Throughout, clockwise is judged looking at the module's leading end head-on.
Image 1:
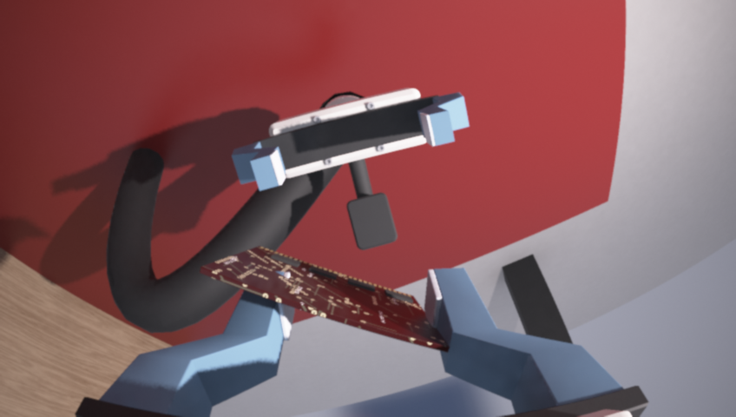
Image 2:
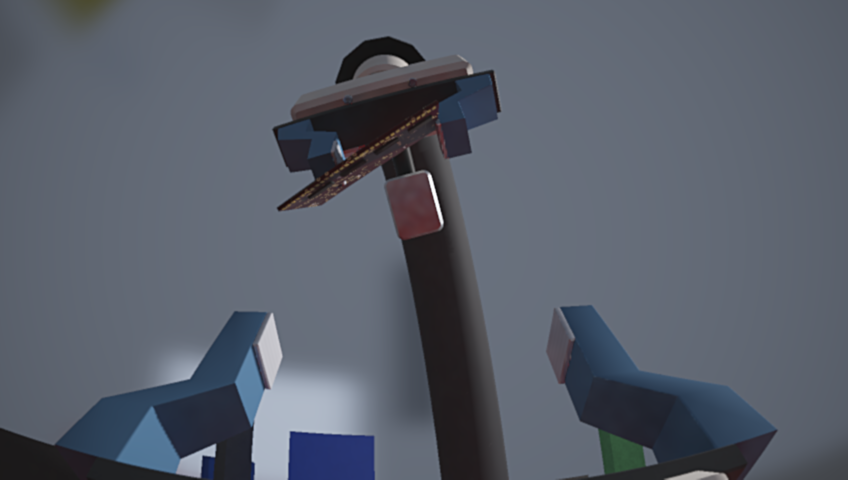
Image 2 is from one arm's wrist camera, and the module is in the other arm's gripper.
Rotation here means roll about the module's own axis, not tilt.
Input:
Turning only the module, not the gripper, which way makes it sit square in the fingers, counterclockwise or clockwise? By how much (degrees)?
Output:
clockwise, 19 degrees

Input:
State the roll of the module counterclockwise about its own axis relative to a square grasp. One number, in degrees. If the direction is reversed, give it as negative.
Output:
19
